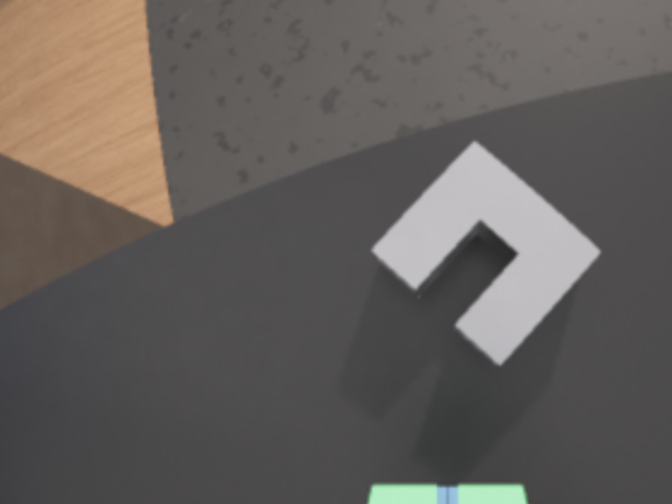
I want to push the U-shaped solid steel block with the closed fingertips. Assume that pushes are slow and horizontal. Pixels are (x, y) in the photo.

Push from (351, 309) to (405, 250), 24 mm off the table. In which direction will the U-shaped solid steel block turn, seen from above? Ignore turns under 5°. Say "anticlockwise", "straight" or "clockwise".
clockwise
